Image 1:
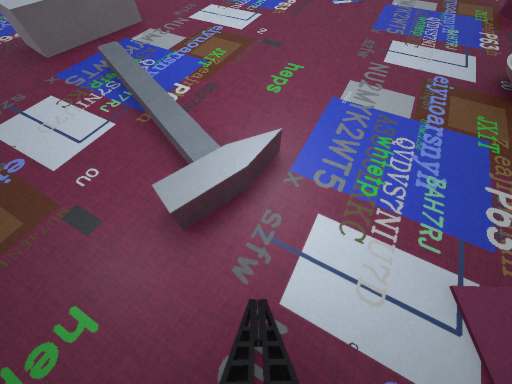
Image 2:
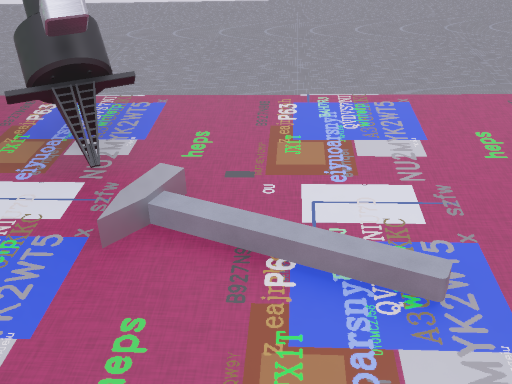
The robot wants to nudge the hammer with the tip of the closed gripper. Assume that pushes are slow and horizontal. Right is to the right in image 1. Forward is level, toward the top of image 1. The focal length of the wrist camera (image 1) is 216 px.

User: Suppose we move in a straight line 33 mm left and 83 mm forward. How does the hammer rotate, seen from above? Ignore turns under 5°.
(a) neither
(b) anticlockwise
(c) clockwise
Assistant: a

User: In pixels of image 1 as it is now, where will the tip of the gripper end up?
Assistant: [211, 174]

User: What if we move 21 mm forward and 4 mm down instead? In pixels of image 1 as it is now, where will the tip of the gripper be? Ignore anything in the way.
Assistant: [257, 262]

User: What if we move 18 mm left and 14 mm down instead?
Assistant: [226, 305]
